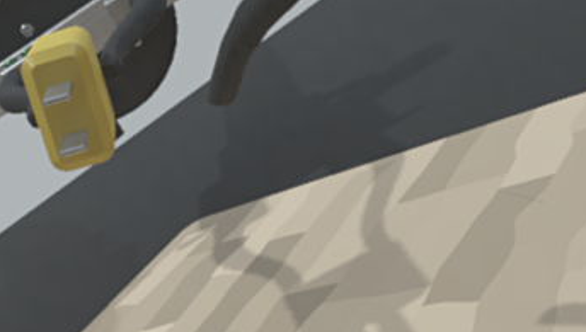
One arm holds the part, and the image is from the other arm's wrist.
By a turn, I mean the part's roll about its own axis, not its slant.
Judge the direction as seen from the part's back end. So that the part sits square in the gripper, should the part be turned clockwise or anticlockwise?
clockwise
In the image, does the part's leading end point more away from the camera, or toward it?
toward
